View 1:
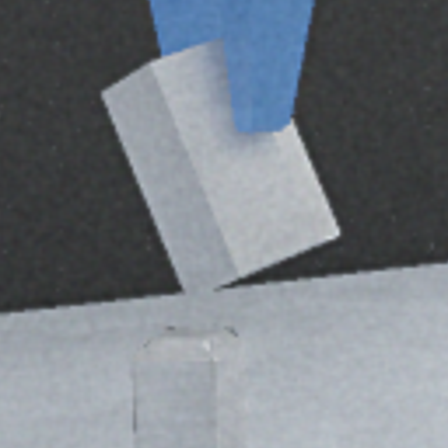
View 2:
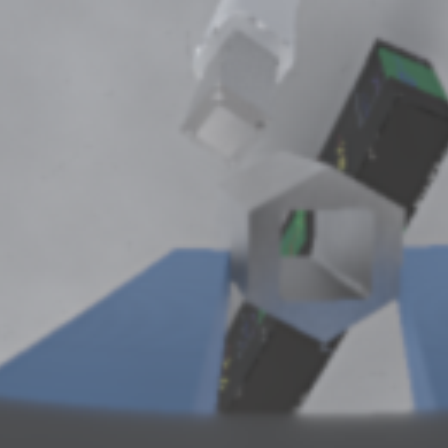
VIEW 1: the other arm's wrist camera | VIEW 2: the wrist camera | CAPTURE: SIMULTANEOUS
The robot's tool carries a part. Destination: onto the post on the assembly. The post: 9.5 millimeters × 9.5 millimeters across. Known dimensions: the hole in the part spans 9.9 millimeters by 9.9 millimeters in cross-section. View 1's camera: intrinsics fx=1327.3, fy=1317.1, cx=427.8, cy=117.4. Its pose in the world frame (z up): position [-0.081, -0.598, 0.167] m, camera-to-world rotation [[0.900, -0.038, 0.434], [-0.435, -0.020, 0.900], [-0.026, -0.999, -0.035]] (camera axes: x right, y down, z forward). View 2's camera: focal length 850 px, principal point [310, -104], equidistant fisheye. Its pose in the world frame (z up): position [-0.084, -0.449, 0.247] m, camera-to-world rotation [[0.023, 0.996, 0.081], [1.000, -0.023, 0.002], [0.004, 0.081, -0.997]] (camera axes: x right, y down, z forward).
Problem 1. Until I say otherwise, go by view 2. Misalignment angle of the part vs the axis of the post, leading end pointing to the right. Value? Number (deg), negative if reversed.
-10

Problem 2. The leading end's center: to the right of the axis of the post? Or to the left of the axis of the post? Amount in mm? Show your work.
Leading end at [278, 221], post at [224, 131]
Gap along the axis ≈ 5.2 mm
Pushed straight on, it lands at [279, 204]
Its miss has a component of 66.4 px to the right
Scale that way ≈ 7.39 px/mm
Offset = 66.4 / 7.39 = 9.0 mm
So: 9.0 mm right

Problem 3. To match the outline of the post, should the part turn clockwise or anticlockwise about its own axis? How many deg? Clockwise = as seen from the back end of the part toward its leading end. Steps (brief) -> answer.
Across its leading end, its midline runs from [276, 286] to [280, 154]
Matched to the post, that would run from [241, 276] to [315, 165]
So it's rolled about 32° anticlockwise
So: 32 degrees clockwise

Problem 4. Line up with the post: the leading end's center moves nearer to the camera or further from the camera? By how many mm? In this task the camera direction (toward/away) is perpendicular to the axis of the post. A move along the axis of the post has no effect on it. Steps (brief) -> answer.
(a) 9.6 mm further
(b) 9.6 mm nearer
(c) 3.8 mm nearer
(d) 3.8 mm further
View 2: leading end at [278, 221], post at [224, 131]
View 1: leading end at [266, 266], post at [189, 332]
Let g be the gap along the axis, d the offset away from view 2's camera, and s the offset to the right in view 2
s ≈ 9.0 mm
In view 2 it looks 9.9 mm out along the axis: 0.36 g + 0.93 d - 0.1 s = 9.9
In view 1 it looks 6.9 mm out along the axis: 0.98 g + 0.02 d + 0.19 s = 6.9
Solving: g = 5.1 mm, d = 9.6 mm
So: b

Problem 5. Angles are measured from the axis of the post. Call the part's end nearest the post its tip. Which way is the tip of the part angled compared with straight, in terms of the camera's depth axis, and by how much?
Away from the camera, 20°
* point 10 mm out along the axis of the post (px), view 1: [186, 239]
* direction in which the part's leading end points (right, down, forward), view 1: [0.39, 0.92, -0.05]
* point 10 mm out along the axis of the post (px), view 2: [216, 159]
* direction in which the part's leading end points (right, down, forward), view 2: [-0.24, 0.23, 0.95]
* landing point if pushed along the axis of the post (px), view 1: [267, 311]

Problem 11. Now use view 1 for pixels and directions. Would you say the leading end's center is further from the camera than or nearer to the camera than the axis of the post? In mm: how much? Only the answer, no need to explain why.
10.0 mm further
